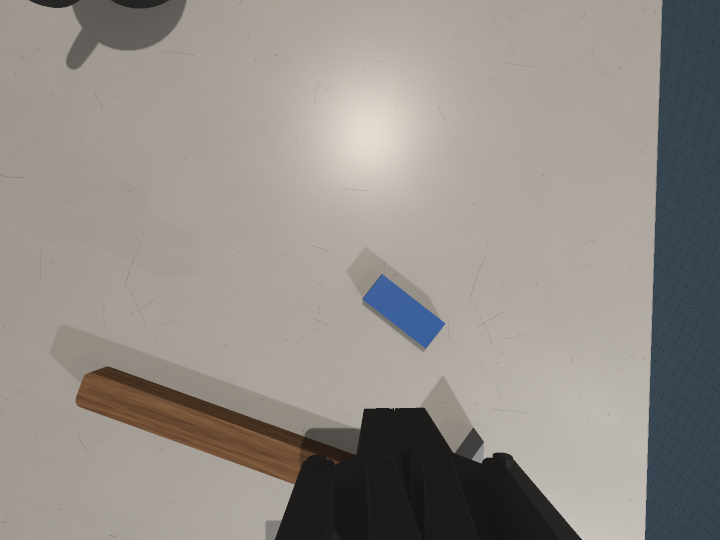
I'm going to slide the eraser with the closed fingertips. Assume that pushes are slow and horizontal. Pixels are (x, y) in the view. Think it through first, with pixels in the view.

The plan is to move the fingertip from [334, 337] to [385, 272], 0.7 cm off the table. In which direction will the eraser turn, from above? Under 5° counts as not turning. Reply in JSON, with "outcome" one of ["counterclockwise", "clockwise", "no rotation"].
Center of mass: [403, 310]
Looking along the push, its line passes 2.5 cm left of the center of mass.
Pushing on the left turns it clockwise.
Answer: {"outcome": "clockwise"}
